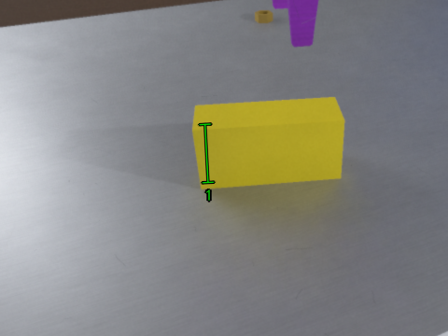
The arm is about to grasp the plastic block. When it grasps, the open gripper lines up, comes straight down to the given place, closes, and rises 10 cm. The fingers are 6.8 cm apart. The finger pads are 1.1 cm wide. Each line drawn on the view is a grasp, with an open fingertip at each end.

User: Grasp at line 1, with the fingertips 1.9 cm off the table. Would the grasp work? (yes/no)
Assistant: yes
